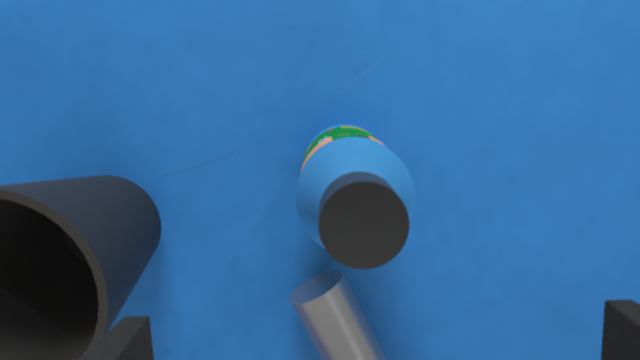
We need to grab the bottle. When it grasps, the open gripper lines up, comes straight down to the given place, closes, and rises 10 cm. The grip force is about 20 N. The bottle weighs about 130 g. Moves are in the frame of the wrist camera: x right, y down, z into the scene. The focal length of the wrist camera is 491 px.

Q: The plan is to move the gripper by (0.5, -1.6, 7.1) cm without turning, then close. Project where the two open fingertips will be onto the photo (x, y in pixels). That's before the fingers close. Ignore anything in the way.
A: (233, 247) and (501, 238)

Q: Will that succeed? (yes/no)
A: yes
